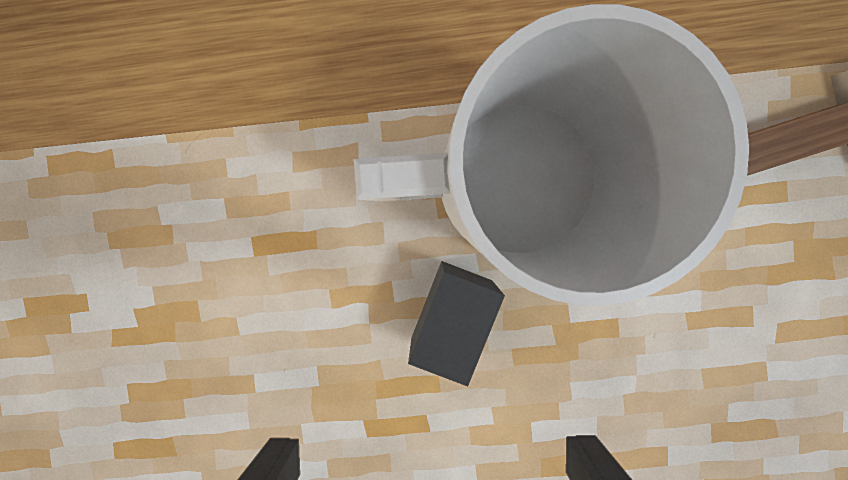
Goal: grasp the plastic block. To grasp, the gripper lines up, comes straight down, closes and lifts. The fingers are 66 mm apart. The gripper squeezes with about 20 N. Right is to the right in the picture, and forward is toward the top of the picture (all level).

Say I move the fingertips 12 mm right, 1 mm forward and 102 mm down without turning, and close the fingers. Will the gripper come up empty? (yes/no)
no

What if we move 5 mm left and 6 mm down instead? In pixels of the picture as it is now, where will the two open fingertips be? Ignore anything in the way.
(289, 443) and (540, 440)

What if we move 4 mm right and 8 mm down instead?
(323, 438) and (570, 436)

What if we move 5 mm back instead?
(300, 476) and (564, 474)

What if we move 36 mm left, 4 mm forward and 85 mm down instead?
(273, 337) and (422, 335)

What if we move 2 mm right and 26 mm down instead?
(330, 408) and (545, 406)

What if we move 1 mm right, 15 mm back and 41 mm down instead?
(337, 429) and (528, 427)

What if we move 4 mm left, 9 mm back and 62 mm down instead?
(337, 386) and (505, 384)

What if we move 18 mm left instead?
(228, 455) and (492, 453)
